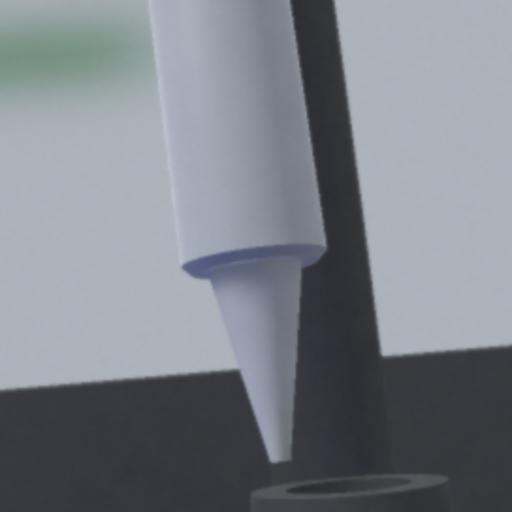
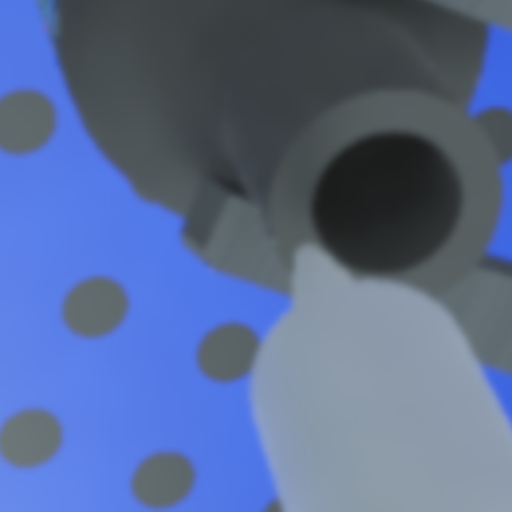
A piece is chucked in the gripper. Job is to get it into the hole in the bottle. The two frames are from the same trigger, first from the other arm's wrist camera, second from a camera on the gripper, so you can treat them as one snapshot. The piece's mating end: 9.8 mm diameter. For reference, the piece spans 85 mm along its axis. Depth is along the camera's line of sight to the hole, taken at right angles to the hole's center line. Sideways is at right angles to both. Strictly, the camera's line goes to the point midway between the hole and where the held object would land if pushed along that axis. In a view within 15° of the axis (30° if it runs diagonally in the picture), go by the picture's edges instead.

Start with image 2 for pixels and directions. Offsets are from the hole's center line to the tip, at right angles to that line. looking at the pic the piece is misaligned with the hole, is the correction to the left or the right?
to the right

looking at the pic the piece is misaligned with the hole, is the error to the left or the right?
to the left

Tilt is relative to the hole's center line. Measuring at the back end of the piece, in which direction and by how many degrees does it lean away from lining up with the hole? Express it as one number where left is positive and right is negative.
+2°

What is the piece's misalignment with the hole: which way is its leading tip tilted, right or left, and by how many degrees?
Right, 2 degrees

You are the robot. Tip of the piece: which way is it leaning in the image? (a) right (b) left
a
